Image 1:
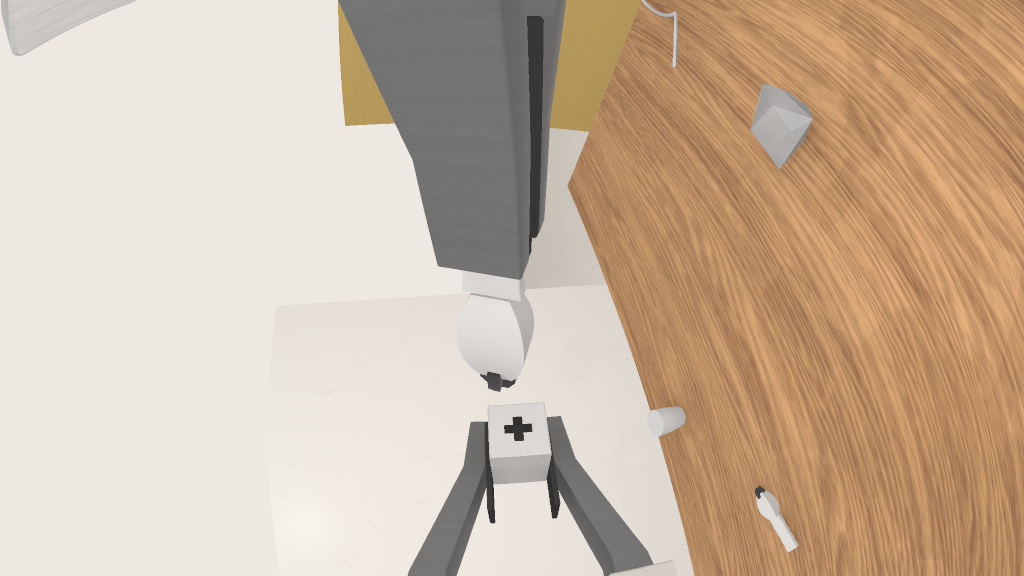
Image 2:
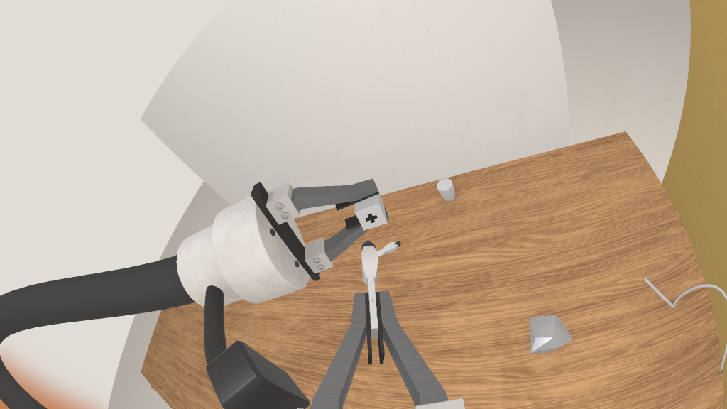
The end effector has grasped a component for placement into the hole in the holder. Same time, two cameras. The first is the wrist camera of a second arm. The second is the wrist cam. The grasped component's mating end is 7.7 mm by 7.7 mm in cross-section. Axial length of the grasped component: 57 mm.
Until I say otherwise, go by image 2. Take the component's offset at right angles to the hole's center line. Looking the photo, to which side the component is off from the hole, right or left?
Left
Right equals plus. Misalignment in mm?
-3.4 mm
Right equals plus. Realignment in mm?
3.4 mm
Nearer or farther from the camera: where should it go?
farther
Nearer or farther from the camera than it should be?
nearer
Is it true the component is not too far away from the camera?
Yes
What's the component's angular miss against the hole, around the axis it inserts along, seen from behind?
19 degrees clockwise
